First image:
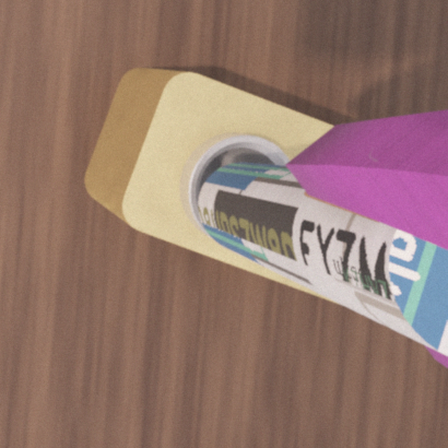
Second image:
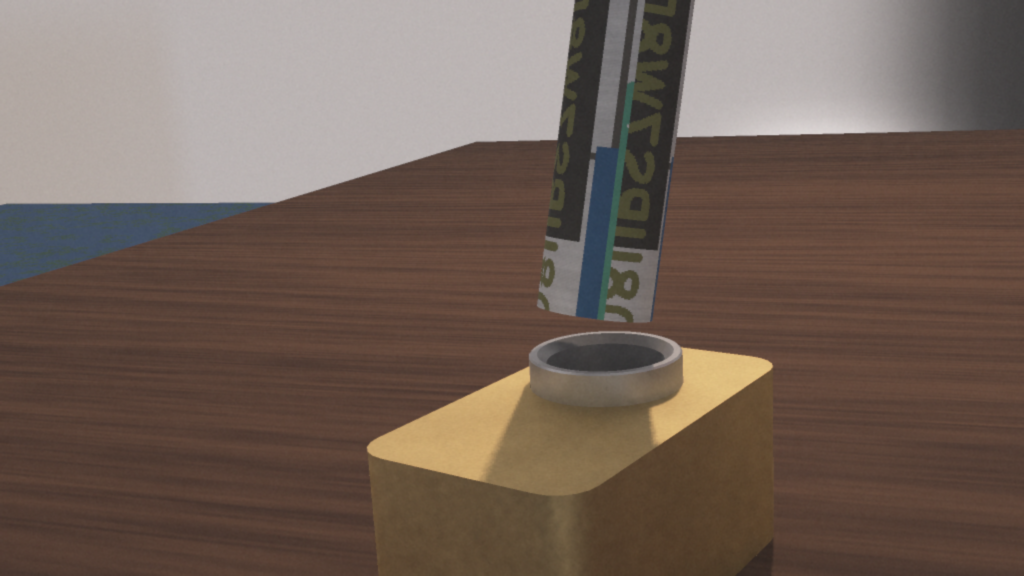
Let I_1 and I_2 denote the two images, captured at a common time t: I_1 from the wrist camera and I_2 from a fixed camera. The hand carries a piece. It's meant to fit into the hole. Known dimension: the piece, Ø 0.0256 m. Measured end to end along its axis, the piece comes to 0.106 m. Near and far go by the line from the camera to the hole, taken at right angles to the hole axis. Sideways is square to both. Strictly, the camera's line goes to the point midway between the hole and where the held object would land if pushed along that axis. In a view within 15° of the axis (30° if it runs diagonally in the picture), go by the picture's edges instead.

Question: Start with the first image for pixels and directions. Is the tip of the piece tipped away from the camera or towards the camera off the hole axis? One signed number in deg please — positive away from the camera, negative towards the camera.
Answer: 12
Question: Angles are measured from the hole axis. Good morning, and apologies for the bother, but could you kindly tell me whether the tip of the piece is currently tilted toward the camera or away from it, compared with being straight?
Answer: Away
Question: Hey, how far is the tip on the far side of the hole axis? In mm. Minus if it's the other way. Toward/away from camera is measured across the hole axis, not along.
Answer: -2
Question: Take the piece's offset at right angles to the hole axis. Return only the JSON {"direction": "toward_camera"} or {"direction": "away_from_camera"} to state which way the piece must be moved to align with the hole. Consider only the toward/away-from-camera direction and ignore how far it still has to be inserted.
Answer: {"direction": "away_from_camera"}
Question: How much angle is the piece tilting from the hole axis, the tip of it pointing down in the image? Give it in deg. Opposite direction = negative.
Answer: 3
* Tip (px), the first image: (244,207)
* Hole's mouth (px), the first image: (244,192)
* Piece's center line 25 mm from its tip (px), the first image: (276,216)
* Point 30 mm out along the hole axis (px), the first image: (303,216)
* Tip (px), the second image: (594,312)
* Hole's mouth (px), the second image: (605,351)
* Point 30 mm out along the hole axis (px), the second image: (599,215)
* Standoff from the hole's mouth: 8 mm
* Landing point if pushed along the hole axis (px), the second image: (595,345)
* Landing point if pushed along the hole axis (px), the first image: (231,201)
